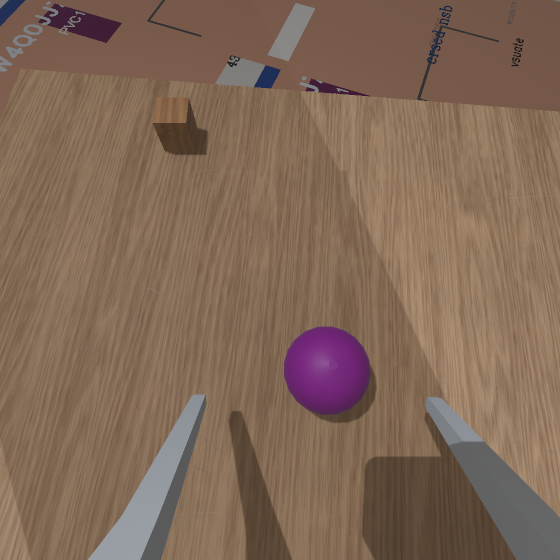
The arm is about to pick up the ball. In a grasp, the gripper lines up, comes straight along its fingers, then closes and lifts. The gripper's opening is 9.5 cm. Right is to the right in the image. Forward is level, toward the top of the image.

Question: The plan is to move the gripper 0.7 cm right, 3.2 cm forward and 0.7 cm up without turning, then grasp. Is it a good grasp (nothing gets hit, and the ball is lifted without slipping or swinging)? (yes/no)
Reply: no

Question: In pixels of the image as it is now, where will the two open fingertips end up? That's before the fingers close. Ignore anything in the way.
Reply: (224, 321) and (438, 324)

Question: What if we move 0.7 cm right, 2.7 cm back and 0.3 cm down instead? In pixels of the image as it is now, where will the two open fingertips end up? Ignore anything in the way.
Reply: (219, 470) and (449, 471)

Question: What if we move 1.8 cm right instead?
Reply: (248, 399) and (467, 401)

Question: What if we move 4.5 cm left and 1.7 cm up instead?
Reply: (78, 399) and (327, 401)

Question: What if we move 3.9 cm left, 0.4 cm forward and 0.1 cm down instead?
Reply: (118, 388) and (336, 391)

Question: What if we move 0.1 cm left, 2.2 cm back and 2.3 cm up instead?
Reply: (184, 467) and (458, 469)

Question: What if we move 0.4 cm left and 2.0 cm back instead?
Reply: (191, 450) and (422, 452)
